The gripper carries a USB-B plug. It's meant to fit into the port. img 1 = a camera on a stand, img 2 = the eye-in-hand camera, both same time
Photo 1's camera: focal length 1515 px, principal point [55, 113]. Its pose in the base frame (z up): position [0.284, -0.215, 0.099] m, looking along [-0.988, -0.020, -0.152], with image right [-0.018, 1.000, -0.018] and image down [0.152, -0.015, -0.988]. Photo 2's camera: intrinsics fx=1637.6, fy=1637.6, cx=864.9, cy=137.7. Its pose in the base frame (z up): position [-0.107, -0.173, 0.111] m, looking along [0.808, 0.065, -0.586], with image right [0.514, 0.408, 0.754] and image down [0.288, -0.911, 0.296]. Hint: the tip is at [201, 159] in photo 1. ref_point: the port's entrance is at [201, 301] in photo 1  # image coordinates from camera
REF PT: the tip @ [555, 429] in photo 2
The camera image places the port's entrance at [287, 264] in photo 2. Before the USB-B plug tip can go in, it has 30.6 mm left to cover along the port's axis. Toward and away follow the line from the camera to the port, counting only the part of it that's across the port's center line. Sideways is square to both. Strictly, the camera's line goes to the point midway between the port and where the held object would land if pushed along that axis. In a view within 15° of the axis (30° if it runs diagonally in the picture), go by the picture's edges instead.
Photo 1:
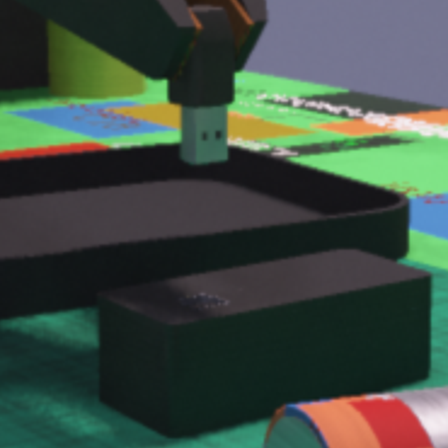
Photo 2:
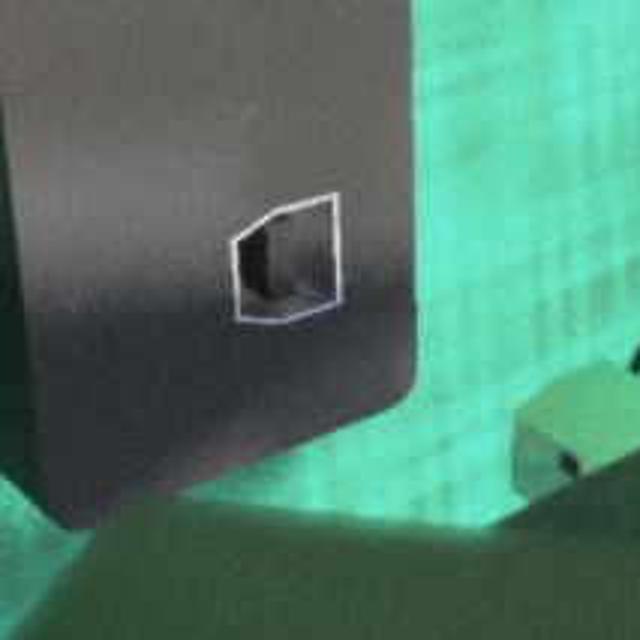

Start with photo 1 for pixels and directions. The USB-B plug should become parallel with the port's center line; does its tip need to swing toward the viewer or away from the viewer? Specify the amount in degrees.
0°
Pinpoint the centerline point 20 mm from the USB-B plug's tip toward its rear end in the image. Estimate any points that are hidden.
[200, 65]
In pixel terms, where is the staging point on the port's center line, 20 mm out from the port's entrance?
[201, 209]
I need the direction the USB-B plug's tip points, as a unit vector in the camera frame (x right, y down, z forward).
[0.02, 0.99, 0.16]
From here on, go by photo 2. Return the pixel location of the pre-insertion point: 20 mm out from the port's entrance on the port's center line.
[451, 366]
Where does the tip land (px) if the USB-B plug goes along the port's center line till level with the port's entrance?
[289, 263]
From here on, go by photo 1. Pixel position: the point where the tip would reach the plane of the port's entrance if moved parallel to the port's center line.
[202, 301]
